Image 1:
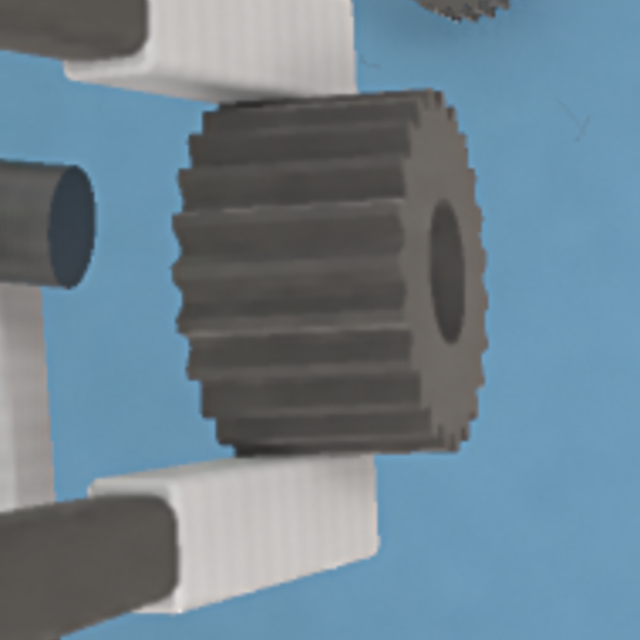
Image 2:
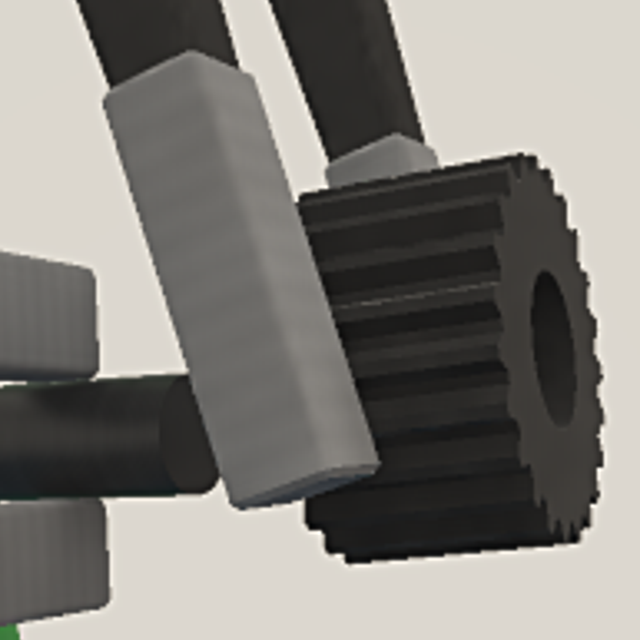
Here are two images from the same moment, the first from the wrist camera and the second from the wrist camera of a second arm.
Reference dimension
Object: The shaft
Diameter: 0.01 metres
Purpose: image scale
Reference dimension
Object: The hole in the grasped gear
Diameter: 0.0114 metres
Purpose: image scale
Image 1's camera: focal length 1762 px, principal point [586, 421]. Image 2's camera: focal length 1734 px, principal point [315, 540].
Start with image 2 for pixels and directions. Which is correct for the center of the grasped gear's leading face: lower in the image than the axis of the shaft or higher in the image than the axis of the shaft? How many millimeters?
higher, 3.6 mm

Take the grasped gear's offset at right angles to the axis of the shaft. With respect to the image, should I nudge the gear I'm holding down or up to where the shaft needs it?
down

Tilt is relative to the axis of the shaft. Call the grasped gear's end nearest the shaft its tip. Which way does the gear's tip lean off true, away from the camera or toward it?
Toward

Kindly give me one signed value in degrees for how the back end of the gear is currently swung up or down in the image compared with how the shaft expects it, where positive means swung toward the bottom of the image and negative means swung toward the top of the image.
-4°

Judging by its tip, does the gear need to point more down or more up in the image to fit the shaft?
up

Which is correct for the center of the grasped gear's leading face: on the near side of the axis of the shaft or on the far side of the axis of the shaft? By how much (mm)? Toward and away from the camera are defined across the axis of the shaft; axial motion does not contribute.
near side, 3.1 mm
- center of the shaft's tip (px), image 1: [72, 227]
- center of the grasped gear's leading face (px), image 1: [241, 282]
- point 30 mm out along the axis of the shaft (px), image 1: [438, 260]
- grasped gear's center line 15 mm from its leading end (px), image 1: [428, 272]
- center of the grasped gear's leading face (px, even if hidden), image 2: [338, 379]
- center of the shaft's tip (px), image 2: [195, 434]
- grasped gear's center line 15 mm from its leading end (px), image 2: [533, 352]
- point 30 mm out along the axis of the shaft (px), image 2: [540, 416]
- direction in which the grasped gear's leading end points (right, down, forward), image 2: [-0.92, 0.09, 0.39]
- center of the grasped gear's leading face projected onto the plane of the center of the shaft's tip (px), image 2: [170, 390]
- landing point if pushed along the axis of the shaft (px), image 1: [52, 265]
